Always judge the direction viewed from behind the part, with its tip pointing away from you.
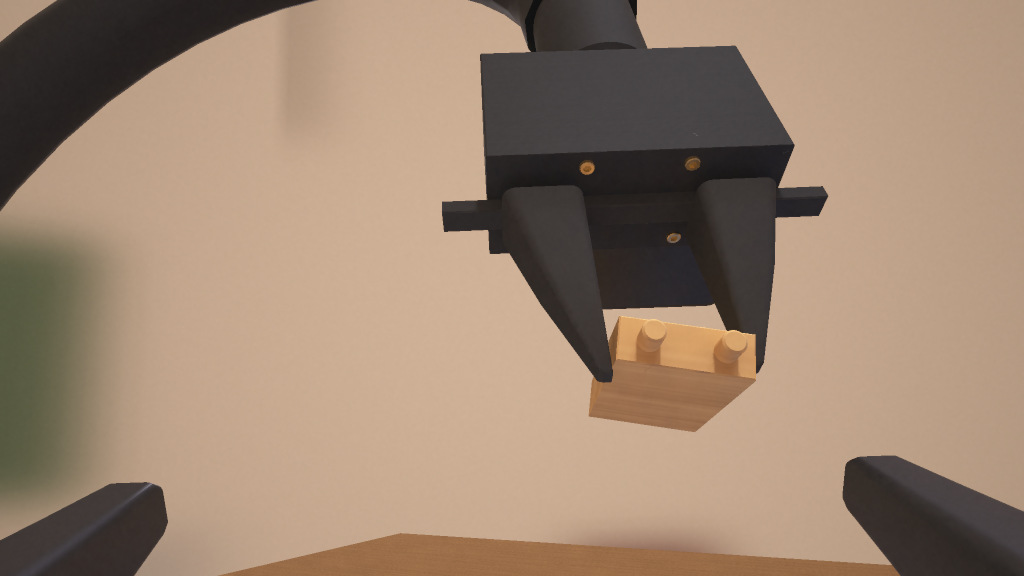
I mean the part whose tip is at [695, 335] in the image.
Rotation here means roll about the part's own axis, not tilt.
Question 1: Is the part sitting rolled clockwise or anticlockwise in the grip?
anticlockwise
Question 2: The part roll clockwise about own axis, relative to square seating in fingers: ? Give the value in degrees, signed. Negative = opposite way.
-12
